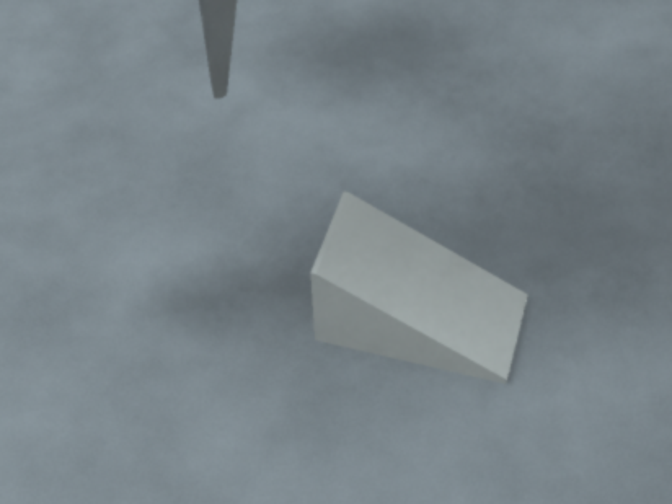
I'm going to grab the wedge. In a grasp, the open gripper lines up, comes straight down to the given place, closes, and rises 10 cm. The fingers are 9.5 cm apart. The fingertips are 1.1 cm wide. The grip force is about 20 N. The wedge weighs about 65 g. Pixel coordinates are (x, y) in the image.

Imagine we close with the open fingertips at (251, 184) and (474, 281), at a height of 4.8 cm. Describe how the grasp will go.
The fingers miss it, and close on air.
